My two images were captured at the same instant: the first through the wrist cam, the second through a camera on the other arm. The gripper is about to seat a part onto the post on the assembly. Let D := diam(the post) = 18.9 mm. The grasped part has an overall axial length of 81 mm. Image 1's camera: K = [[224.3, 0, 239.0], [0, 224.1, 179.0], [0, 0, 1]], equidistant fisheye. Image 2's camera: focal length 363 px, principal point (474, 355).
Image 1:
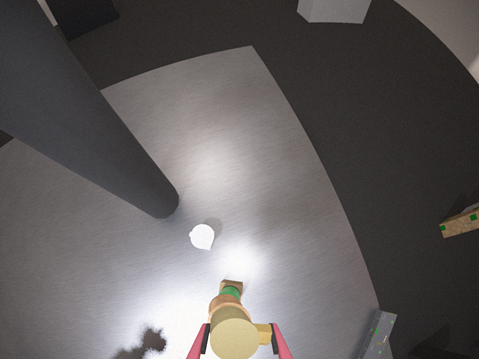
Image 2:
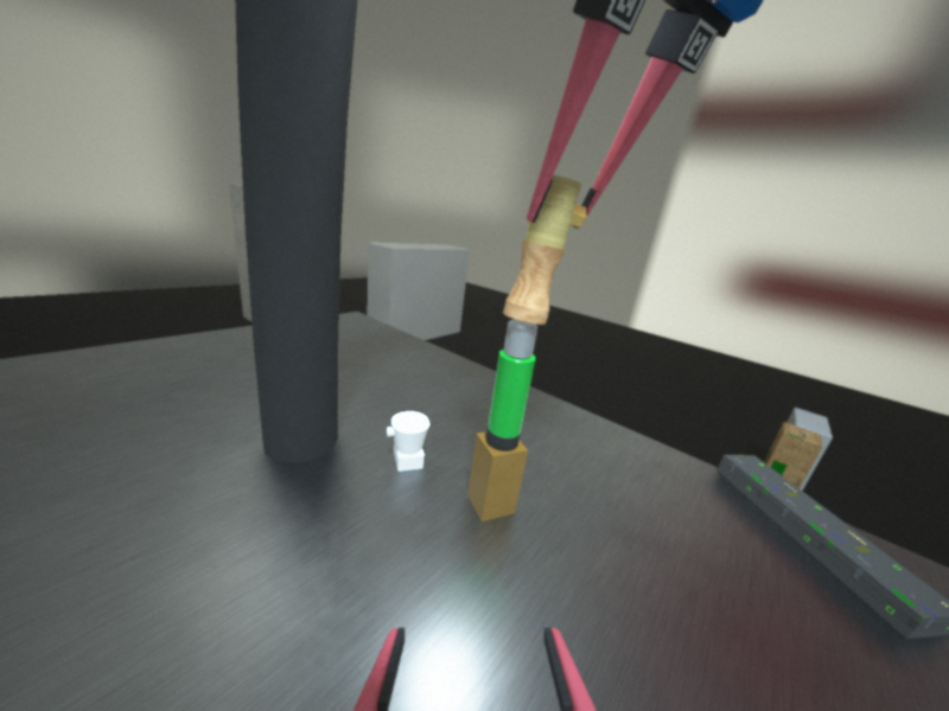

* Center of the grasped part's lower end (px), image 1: (225, 309)
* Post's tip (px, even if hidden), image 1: (225, 308)
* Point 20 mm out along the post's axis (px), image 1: (223, 313)
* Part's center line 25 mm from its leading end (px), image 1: (227, 316)
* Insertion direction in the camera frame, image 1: [0.00, 0.37, 0.93]
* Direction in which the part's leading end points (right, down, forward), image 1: [-0.12, 0.37, 0.92]
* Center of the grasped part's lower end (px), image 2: (524, 317)
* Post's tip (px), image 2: (523, 322)
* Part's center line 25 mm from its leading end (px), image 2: (534, 278)
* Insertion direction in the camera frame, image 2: [-0.12, 0.92, 0.36]
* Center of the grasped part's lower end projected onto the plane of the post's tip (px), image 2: (523, 322)
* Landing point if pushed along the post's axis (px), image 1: (225, 308)
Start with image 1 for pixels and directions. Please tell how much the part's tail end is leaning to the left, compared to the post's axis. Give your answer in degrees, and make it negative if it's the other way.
-7
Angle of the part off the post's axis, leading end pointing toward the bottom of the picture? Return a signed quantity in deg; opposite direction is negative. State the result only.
0
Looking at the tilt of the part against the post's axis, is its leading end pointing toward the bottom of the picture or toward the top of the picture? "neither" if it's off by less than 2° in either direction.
neither
